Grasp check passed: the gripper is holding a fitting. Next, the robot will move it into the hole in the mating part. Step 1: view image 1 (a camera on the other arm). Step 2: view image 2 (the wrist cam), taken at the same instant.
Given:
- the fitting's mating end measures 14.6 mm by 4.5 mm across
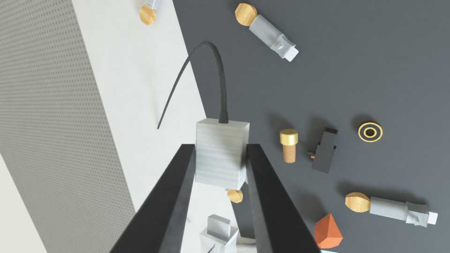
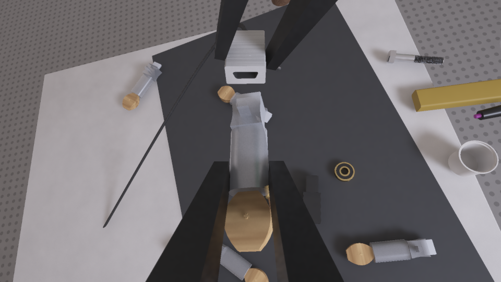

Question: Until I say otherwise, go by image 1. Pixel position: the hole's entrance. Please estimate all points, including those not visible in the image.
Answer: (220, 180)
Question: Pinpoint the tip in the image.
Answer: (220, 218)
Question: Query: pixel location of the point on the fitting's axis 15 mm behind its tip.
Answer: (219, 241)
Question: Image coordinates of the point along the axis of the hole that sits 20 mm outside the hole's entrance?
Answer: (219, 211)
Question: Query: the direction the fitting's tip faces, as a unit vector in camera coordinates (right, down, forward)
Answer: [0.05, -0.97, -0.22]
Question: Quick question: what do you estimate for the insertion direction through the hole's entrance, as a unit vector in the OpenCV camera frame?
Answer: [0.05, -0.97, -0.22]
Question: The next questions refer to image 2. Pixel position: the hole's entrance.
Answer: (245, 75)
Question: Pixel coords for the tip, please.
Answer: (249, 95)
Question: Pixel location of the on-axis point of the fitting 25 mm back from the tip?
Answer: (249, 130)
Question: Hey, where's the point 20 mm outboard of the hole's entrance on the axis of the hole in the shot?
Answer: (245, 99)
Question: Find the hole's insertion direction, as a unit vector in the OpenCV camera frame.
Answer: [0.00, -0.86, 0.50]
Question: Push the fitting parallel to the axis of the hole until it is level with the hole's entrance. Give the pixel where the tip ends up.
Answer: (249, 69)
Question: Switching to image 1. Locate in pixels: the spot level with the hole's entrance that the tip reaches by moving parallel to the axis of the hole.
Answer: (221, 184)
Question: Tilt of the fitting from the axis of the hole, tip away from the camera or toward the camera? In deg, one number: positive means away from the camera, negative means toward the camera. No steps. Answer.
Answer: 0
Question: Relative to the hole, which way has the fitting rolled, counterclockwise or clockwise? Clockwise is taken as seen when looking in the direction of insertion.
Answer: Counterclockwise
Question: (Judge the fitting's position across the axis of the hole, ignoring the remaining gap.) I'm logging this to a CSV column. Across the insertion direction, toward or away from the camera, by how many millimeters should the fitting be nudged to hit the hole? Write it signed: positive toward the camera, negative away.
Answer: -5.6
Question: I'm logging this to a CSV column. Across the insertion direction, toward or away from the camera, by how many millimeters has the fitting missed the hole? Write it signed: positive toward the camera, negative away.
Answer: 5.6
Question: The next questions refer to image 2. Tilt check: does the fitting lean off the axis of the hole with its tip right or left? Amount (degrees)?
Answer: 0 degrees
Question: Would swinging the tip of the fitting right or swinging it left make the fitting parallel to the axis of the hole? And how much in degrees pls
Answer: 0 degrees
